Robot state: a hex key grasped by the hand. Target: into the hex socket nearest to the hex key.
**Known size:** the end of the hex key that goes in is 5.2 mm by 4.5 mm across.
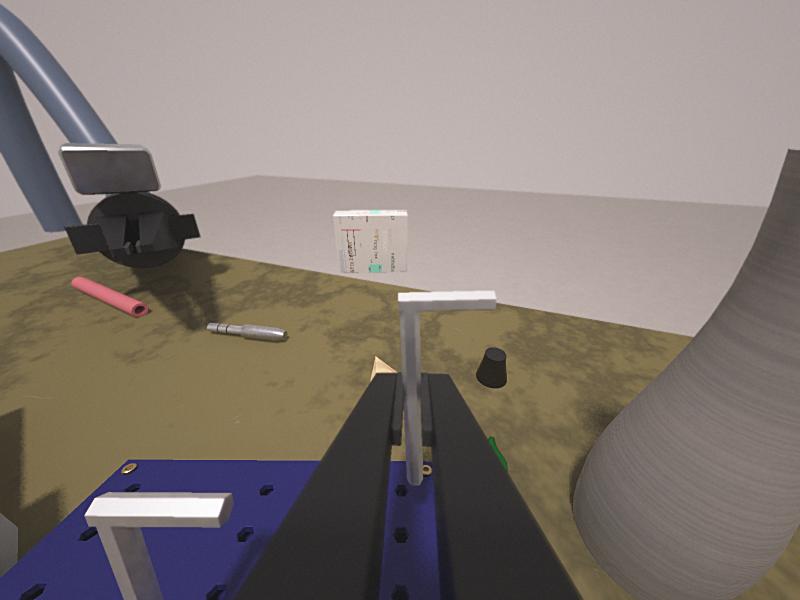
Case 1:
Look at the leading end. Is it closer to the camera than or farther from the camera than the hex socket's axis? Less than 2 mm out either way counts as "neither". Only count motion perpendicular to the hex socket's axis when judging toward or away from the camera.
neither

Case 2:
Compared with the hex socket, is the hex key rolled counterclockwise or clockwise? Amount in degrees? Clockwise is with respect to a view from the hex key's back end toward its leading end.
Clockwise, 2 degrees

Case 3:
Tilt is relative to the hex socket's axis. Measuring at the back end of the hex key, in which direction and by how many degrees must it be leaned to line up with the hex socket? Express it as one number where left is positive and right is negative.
-2°

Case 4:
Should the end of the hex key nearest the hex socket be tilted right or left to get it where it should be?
left

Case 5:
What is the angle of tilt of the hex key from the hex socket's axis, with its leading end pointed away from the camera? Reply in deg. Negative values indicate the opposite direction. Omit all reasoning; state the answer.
2
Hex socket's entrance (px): (401, 534)
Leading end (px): (415, 479)
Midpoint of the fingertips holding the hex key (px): (412, 378)
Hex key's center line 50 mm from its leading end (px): (410, 338)
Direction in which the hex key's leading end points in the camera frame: [0.04, 0.95, 0.32]
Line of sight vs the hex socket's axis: 35 degrees
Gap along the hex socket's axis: 24.5 mm
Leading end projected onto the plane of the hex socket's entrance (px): (413, 536)
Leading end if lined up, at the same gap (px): (401, 478)
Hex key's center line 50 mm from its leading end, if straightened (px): (417, 334)
